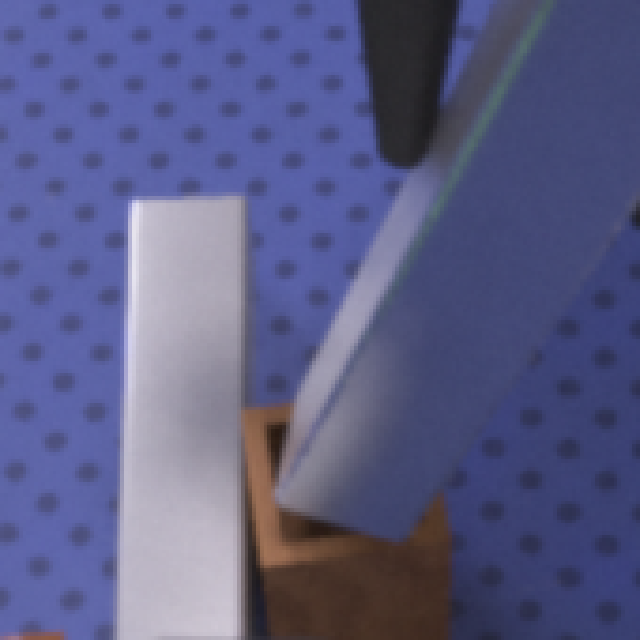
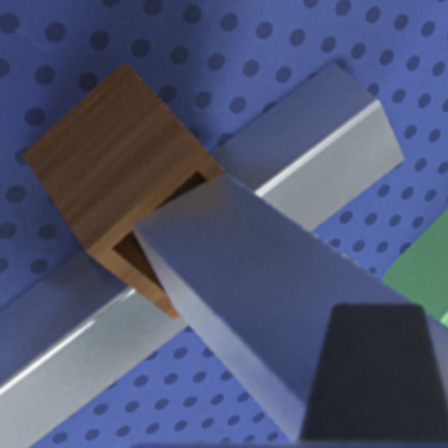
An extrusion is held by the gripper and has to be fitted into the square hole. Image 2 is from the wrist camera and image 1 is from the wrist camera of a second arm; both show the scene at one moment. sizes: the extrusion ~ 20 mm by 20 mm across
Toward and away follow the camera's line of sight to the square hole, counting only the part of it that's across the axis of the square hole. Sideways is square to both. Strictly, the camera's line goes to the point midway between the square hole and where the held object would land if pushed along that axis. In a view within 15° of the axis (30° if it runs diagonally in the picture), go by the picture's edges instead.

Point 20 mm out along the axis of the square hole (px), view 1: (339, 393)
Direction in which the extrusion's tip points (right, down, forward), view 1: [-0.23, 0.37, 0.90]
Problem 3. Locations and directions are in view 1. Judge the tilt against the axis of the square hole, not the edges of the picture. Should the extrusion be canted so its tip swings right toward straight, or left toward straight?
Right
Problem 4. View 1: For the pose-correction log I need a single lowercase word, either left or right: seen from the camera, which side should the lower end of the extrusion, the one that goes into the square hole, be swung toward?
right
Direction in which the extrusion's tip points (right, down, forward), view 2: [-0.48, -0.38, 0.79]
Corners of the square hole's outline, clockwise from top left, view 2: (110, 248), (197, 170), (255, 230), (176, 302)
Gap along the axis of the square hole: 4.9 mm
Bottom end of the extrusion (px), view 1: (352, 465)
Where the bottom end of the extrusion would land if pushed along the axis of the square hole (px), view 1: (353, 484)
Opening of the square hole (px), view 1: (343, 473)
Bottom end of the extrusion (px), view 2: (202, 243)
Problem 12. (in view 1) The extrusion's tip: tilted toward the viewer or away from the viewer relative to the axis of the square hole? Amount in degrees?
Away, 5°
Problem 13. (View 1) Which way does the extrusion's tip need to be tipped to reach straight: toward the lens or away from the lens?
Toward the lens, by 5°.
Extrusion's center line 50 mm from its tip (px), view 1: (469, 267)
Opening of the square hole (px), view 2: (186, 239)
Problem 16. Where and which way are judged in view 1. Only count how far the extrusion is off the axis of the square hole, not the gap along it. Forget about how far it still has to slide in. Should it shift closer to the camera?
No
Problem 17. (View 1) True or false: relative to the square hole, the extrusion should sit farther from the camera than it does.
True
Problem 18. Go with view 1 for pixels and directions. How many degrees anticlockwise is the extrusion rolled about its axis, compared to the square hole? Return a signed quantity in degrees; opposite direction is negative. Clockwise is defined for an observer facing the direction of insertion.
-18
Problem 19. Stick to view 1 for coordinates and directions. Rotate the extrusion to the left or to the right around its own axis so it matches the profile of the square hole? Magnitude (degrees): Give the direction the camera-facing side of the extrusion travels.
Right, 18°
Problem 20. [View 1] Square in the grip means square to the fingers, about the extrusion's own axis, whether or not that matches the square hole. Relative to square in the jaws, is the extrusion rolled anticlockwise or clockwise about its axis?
Anticlockwise
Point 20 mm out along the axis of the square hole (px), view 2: (235, 301)
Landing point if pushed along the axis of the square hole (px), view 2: (191, 228)
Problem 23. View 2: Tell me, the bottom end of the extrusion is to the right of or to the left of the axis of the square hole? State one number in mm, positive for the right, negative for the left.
1.8
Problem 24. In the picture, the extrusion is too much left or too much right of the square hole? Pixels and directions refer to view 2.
Too much right
